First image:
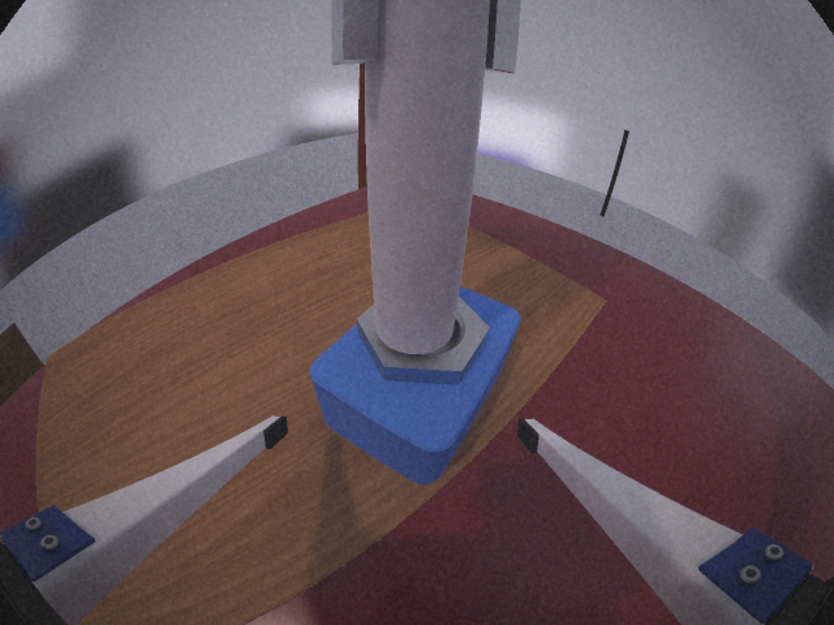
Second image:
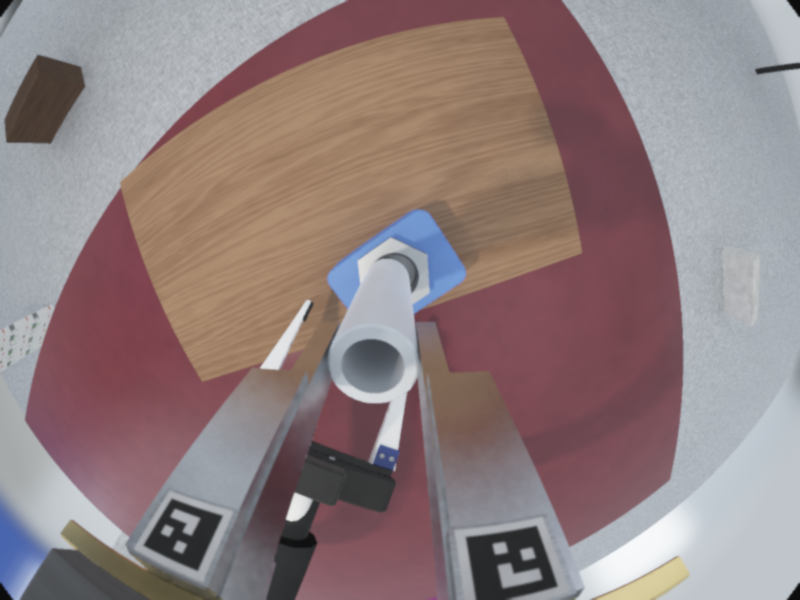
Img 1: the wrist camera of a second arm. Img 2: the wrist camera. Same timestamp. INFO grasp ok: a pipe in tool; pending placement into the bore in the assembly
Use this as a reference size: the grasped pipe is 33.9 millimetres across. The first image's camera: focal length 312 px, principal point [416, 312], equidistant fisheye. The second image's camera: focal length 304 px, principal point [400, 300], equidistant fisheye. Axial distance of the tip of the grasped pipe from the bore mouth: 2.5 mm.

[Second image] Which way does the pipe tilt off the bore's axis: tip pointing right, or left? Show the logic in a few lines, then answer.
Tip at [387, 280]
50 mm back along its center line: [383, 300]
If it were straight, that would be at [387, 300]
The difference has a component of 3.3 px left
At about 1.65 px/mm, that's 3.3 / 1.65 = 2.0 mm
Its back end leans asin(2.0 / 50) = 2° that way, so its tip points right
Answer: Right

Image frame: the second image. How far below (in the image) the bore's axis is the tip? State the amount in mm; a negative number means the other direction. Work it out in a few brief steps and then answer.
Tip at [387, 280], bore at [394, 277]
Gap along the axis ≈ 2.5 mm
Pushed straight in, it lands at [387, 279]
Its miss has a component of 2.5 px down in the image
Scale that way ≈ 1.26 px/mm
Offset = 2.5 / 1.26 = 2.0 mm
Answer: 2.0
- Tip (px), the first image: [414, 324]
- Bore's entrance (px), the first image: [423, 323]
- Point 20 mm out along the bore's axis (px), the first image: [427, 287]
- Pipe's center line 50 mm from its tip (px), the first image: [418, 218]
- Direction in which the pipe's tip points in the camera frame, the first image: [-0.03, 0.75, 0.66]
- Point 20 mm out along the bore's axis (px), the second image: [394, 283]
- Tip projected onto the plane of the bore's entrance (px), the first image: [414, 329]
